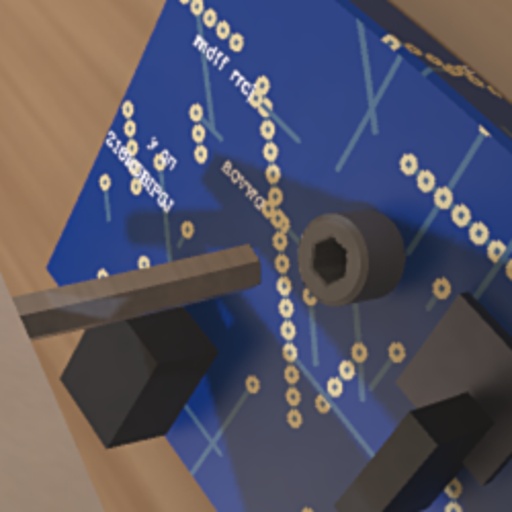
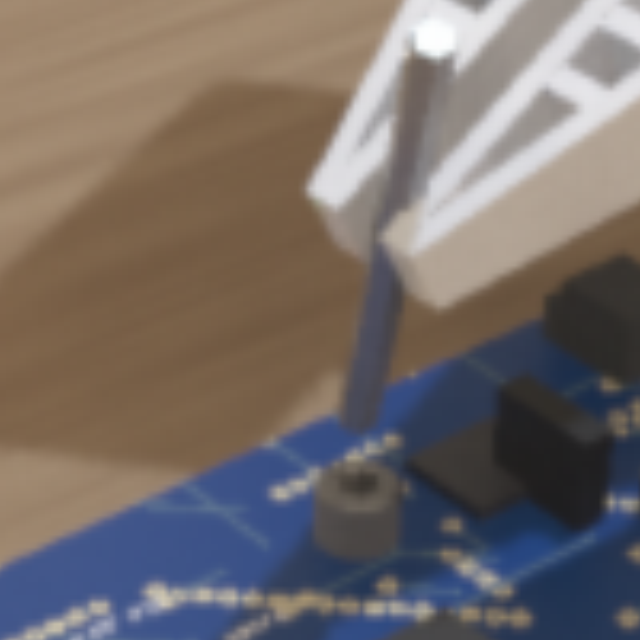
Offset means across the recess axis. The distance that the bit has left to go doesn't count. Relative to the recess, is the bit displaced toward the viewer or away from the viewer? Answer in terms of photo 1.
Away from the viewer
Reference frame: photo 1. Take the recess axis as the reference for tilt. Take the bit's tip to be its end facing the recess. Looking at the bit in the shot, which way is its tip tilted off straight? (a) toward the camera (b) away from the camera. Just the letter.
a
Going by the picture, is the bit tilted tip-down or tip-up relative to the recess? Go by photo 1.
tip-up
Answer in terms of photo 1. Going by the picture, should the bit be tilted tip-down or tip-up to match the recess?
tip-down
